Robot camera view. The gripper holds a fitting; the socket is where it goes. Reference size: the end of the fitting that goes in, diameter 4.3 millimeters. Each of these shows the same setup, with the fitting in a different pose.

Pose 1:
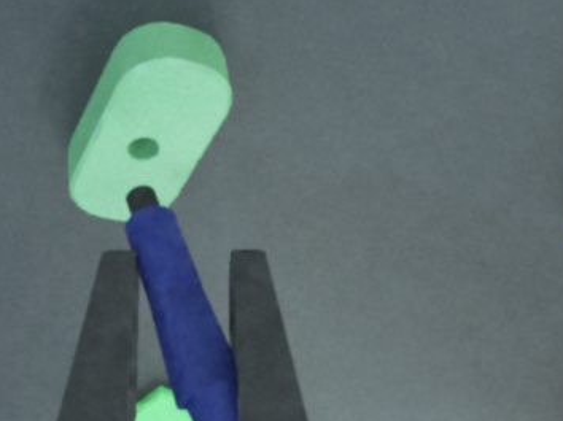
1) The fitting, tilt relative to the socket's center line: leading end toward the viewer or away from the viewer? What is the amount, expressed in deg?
0°
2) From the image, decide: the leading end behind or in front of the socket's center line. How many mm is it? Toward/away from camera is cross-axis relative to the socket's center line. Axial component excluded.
Behind, 0.7 mm
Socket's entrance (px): x=143, y=149
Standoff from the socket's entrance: 8.2 mm

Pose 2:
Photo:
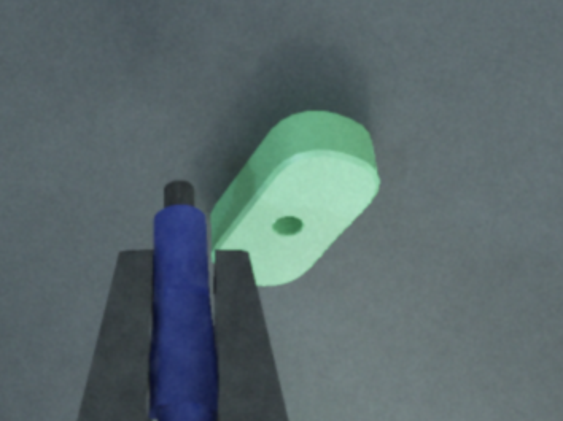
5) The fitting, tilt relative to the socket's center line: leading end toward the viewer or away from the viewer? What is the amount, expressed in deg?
Toward, 4°
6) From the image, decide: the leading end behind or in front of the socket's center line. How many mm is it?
In front, 12.1 mm
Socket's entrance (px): x=287, y=226
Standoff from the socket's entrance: 2.2 mm

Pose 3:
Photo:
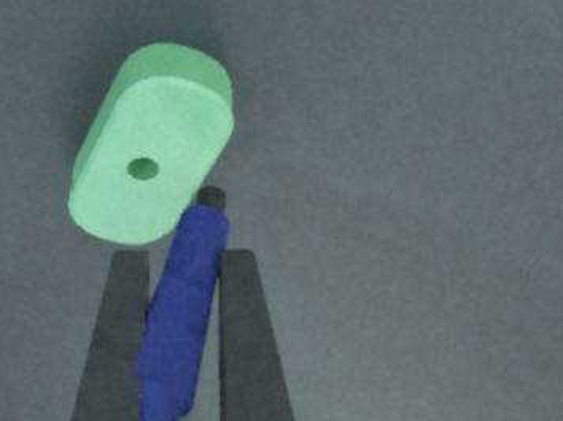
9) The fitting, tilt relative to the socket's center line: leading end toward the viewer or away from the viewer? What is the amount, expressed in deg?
Toward, 2°
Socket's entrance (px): x=143, y=170
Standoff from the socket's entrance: 5.4 mm

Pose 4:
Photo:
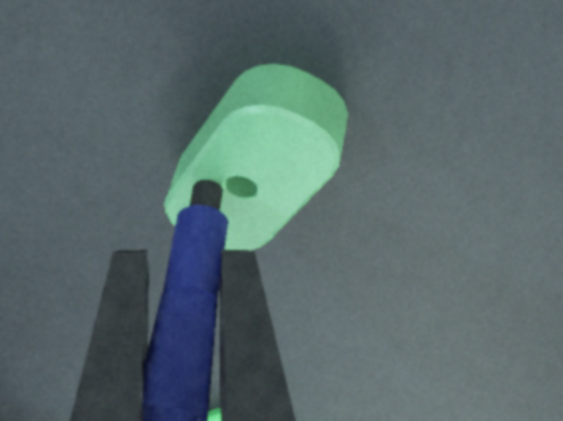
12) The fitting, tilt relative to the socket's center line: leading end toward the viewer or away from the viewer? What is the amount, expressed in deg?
Toward, 4°
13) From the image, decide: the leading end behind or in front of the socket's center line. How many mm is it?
Behind, 1.1 mm
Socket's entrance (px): x=241, y=188
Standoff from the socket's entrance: 0.8 mm

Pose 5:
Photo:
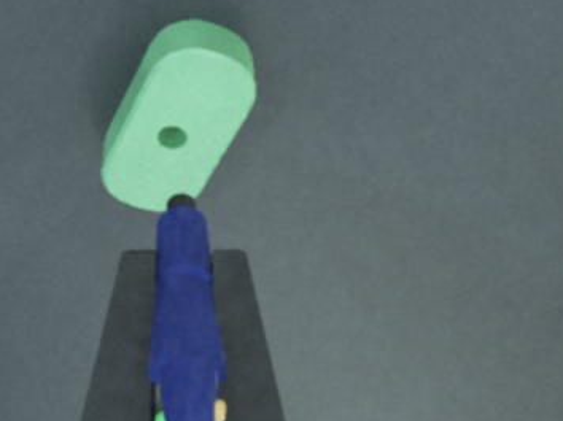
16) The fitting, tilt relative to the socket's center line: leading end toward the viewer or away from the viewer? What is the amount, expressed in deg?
Away, 8°
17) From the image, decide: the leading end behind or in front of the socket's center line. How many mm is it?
In front, 0.6 mm
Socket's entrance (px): x=172, y=138
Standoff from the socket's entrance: 15.7 mm

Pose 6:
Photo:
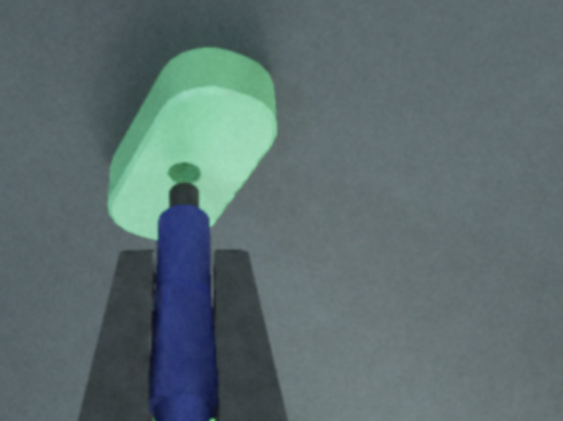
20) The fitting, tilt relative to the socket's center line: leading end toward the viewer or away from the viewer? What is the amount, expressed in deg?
0°
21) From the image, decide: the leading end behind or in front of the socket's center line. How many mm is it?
0.0 mm
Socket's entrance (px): x=184, y=174
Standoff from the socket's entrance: 3.3 mm
